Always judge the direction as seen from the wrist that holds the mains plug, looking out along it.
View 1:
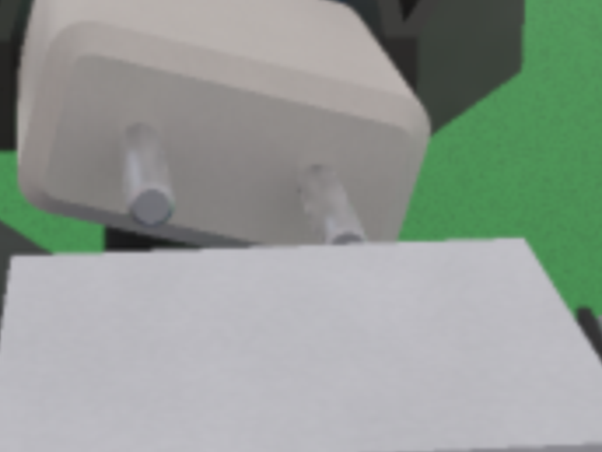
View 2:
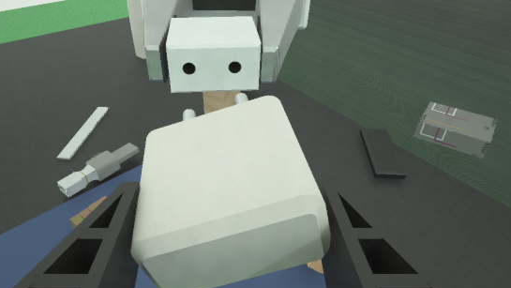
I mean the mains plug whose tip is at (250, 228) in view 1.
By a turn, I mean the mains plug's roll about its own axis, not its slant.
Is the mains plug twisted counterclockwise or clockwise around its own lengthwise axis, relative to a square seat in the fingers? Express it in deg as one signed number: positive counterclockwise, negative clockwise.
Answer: 16
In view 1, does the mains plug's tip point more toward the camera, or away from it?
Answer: toward
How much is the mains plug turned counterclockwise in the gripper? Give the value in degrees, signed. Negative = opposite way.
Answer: 16
